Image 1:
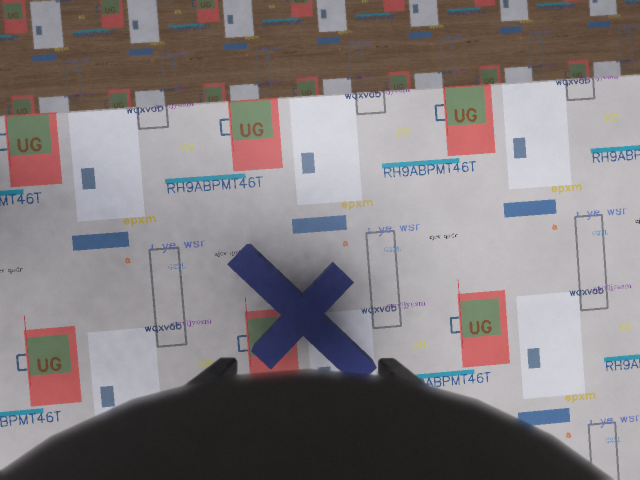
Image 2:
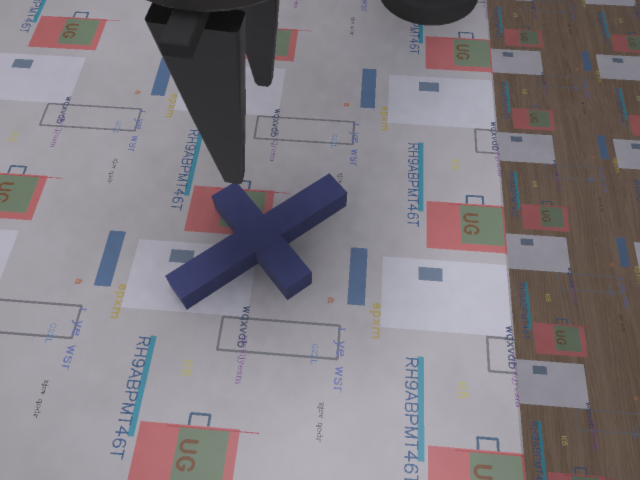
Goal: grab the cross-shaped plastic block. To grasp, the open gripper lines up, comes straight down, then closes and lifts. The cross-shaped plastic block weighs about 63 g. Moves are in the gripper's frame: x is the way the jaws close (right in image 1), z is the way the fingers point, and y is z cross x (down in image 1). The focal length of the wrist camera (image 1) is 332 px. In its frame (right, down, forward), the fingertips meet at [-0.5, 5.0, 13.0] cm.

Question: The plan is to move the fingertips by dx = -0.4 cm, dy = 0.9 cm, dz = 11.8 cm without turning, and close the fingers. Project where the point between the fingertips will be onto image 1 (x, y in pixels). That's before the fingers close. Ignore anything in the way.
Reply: [303, 316]

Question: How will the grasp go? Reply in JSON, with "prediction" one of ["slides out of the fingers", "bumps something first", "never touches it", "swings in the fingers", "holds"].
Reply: {"prediction": "holds"}

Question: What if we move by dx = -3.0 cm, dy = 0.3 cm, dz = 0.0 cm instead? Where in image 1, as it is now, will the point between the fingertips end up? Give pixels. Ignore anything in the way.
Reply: [231, 374]

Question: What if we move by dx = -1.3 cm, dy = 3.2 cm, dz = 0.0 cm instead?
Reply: [273, 448]

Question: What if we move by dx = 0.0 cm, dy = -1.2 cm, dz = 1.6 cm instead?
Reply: [308, 326]

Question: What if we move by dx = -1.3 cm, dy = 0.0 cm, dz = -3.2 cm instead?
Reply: [264, 410]
